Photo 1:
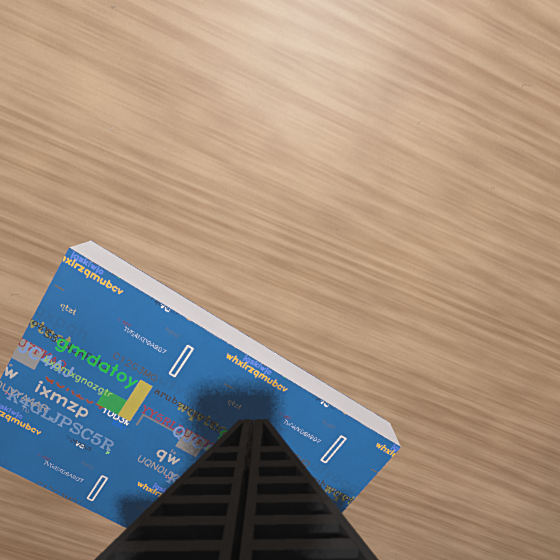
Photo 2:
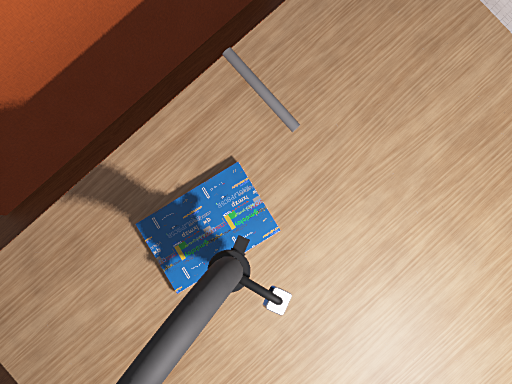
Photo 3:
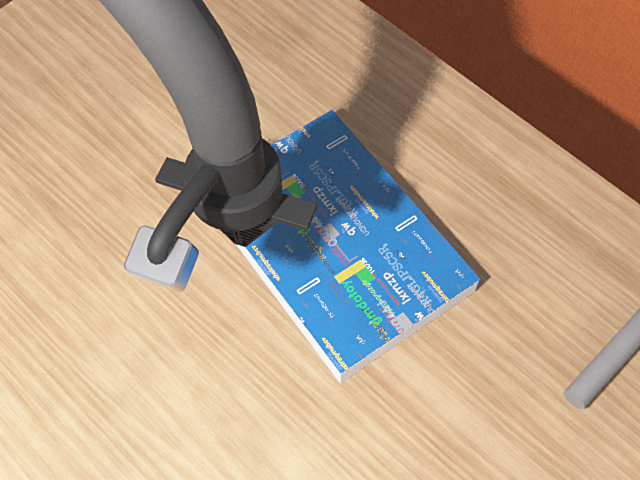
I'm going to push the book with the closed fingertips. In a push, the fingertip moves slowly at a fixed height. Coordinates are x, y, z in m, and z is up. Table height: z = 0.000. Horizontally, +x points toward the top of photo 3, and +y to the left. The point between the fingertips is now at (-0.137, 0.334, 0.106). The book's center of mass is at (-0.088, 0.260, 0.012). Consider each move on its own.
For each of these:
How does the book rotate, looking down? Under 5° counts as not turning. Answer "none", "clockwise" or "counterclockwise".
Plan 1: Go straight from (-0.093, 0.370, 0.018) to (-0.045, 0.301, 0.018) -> clockwise
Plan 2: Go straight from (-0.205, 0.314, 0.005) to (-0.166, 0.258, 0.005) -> counterclockwise
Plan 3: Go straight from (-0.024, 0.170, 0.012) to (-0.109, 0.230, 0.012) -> clockwise
